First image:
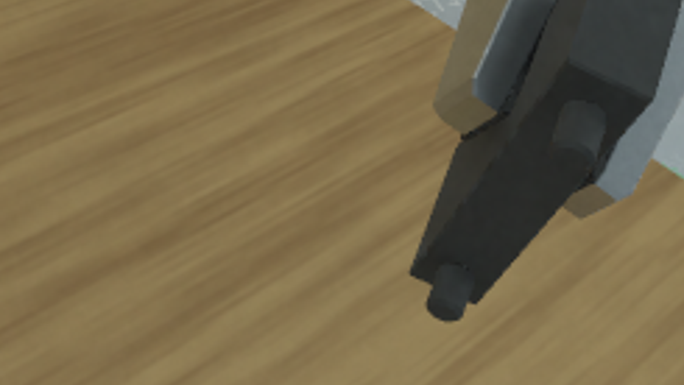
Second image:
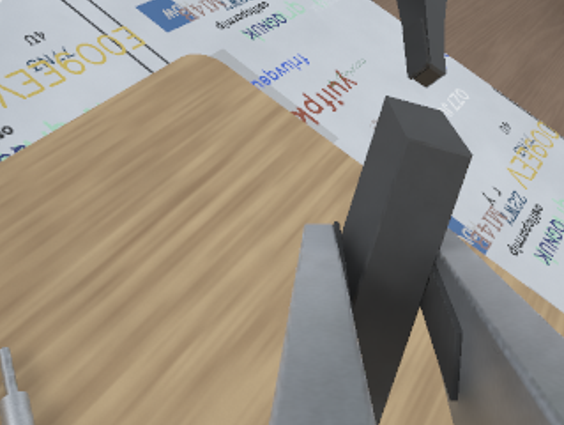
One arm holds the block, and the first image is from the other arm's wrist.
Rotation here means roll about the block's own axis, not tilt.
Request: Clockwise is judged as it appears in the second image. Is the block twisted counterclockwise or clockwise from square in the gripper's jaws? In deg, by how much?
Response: 14 degrees clockwise
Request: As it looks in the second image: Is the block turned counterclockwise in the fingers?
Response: No
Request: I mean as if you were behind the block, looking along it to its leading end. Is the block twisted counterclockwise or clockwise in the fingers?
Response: Clockwise
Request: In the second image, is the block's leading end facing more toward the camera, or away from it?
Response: Away
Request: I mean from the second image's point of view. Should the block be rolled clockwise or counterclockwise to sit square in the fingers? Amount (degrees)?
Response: 14 degrees counterclockwise
